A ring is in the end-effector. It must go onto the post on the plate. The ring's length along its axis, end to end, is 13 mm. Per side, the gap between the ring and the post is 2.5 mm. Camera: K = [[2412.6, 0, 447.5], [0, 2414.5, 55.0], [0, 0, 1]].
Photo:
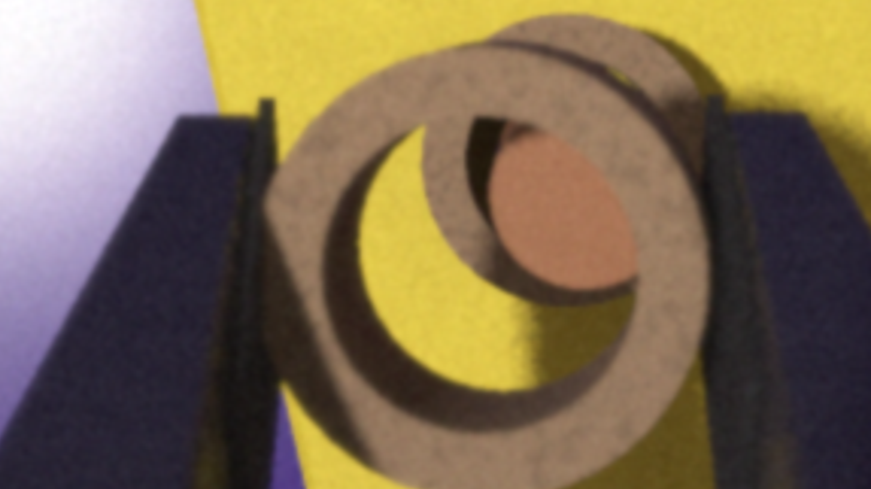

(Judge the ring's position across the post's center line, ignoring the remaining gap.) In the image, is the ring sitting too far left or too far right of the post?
Left
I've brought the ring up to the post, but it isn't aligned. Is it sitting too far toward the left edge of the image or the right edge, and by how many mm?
The left edge, 4.5 mm
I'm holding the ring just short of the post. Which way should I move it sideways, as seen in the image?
Right.
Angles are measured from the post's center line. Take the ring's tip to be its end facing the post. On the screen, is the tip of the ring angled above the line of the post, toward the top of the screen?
Yes
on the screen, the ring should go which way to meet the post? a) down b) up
b
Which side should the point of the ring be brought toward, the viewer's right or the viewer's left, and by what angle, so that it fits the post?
The viewer's left, 5°
